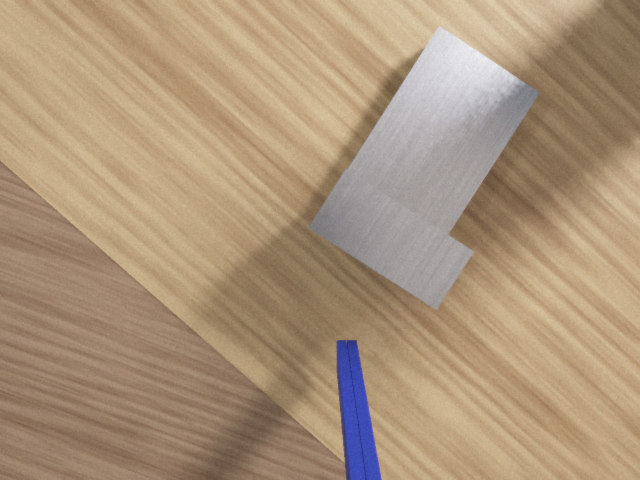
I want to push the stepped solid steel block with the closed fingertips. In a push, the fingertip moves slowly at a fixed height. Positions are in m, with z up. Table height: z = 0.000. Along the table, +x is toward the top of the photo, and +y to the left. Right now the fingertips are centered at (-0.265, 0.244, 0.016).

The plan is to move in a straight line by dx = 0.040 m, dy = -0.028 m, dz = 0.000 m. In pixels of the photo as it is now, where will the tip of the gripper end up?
(426, 240)

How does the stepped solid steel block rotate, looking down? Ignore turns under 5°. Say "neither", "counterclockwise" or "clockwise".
counterclockwise

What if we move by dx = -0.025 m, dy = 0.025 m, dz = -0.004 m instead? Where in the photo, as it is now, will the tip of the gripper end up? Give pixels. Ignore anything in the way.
(277, 418)

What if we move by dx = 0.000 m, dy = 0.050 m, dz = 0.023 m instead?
(179, 381)
